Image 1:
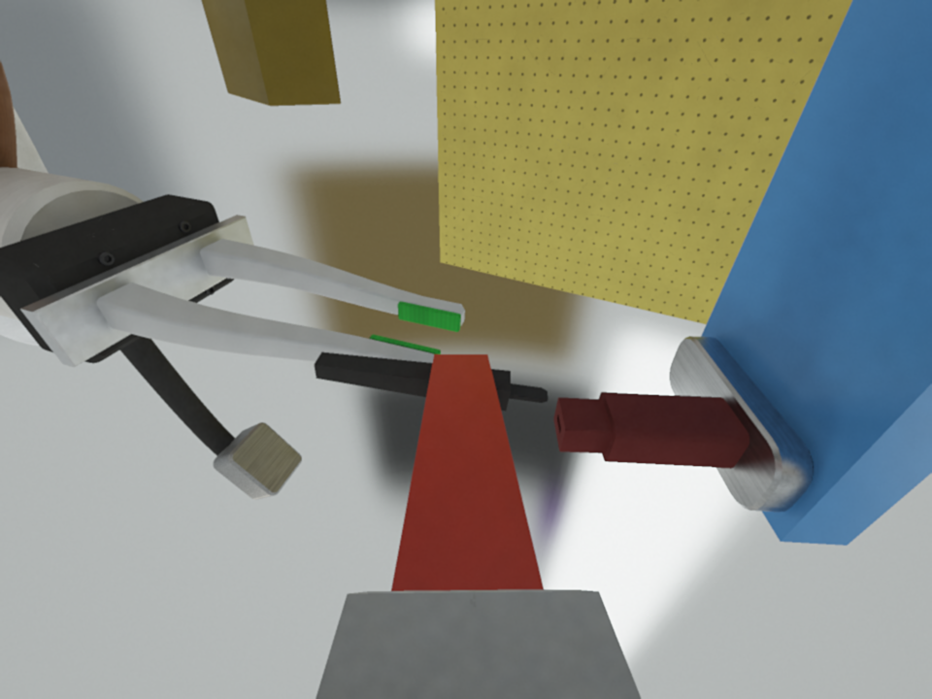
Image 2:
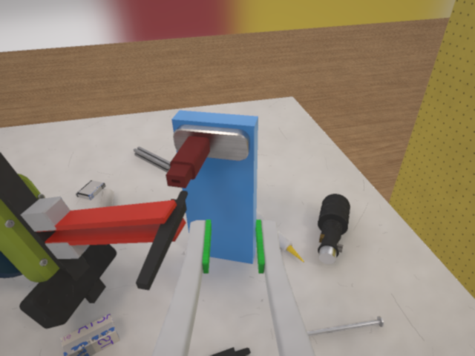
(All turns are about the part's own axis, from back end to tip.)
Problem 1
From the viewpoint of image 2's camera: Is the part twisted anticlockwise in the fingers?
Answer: no
